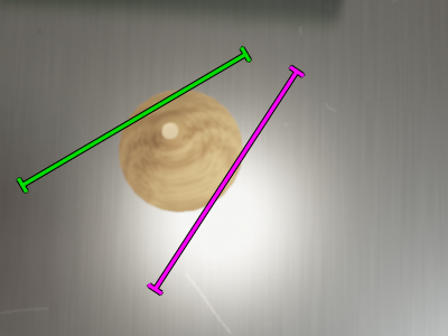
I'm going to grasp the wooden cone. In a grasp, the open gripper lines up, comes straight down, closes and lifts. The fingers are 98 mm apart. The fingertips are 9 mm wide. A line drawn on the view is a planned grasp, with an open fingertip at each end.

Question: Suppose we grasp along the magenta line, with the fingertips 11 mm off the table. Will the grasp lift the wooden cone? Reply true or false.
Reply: false
